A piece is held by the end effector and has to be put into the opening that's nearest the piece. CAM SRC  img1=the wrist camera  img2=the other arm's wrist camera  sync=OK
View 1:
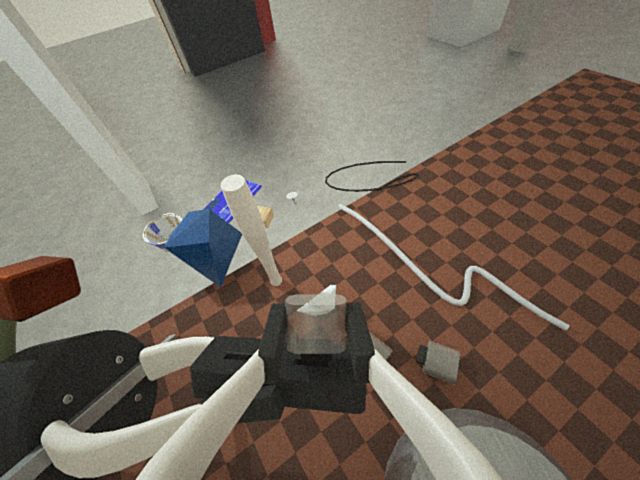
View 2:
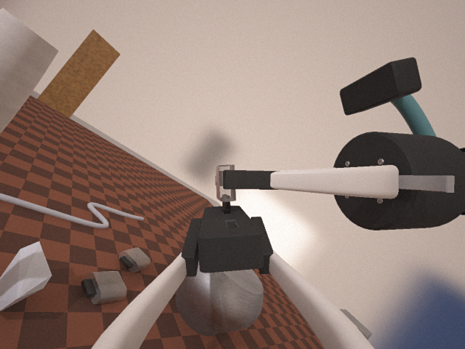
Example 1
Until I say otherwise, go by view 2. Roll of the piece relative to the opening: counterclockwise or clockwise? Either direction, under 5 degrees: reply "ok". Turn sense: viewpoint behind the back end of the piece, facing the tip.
Counterclockwise

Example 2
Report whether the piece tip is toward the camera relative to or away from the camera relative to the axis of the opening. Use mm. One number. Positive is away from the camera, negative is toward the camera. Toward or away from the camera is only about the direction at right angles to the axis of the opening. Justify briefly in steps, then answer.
View 2: tip at (226, 208), opening at (226, 211)
View 1: tip at (316, 359), opening at (311, 361)
Let g be the gap along the axis, d the offset away from view 2's camera, and s the offset to the right in view 2
s ≈ -0.2 mm
In view 2 it looks 2.1 mm out along the axis: 0.98 g + 0.18 d = 2.1
In view 1 it looks 2.1 mm across the axis (right is positive): 0.98 d - 0.2 s = 2.1
Solving: g = 1.8 mm, d = 2.1 mm
Final answer: 2.1

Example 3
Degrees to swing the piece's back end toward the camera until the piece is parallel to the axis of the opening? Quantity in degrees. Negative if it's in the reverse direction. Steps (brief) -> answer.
If it were straight, the piece would be seen about 80° from end-on
It's seen about 80° from end-on
Its back end leans 80 - 80 = 0°
Final answer: 0
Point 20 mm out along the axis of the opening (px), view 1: (311, 325)
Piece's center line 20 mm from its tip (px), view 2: (225, 181)
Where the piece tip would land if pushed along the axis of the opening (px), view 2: (226, 210)
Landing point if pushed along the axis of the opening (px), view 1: (316, 362)
